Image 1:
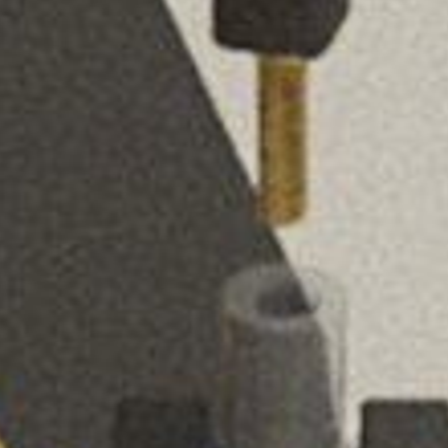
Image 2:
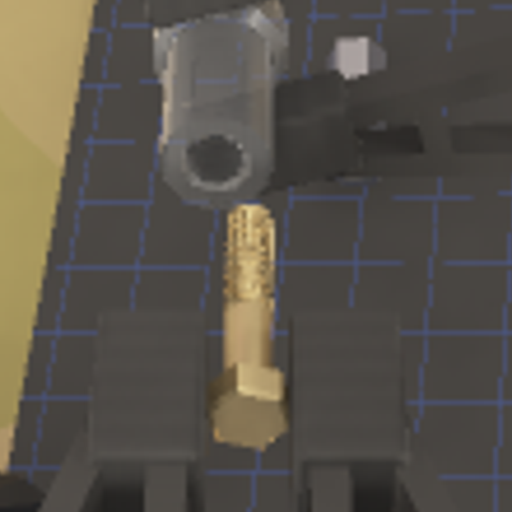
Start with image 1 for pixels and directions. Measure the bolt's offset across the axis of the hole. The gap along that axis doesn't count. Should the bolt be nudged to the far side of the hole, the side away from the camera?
Yes
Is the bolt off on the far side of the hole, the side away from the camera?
No
